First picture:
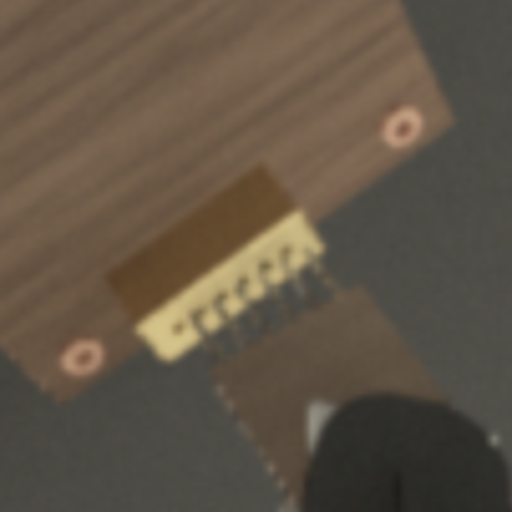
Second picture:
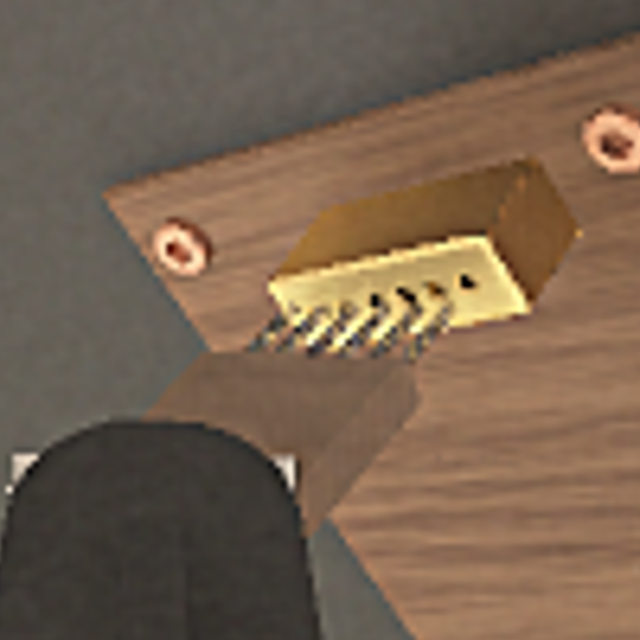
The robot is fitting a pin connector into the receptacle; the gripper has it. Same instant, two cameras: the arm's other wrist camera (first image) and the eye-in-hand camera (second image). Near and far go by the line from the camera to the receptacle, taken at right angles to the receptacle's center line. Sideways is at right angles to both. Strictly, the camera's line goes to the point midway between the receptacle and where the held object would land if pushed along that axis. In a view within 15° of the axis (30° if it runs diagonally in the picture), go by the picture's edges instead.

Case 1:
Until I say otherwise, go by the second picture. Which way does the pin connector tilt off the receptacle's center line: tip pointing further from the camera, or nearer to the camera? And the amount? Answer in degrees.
further, 3°
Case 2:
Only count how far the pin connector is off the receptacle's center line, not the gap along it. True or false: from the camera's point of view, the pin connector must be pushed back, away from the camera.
False
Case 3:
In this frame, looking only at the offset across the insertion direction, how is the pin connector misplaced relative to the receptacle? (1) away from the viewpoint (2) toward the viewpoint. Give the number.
1
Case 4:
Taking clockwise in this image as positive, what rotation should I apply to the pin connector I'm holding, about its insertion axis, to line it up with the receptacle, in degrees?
-11°
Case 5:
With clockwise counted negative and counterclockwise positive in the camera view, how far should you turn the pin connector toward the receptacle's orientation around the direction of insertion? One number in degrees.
+11°
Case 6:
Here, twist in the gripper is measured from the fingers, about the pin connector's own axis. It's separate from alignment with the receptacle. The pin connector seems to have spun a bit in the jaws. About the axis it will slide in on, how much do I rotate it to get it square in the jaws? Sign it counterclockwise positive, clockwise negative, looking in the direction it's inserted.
-26°
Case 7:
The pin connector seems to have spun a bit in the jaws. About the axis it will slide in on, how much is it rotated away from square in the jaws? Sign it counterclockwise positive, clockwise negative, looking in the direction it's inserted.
26°
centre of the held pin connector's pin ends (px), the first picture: [249, 281]
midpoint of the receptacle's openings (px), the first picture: [233, 290]
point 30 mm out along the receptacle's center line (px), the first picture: [382, 507]
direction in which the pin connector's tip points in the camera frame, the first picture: [-0.51, -0.72, 0.48]
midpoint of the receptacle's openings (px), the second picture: [390, 300]
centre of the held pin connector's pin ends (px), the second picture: [369, 308]
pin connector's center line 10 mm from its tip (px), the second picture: [292, 395]
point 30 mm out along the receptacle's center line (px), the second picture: [167, 622]
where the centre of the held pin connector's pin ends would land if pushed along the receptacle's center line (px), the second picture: [372, 305]
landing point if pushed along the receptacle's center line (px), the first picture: [247, 279]
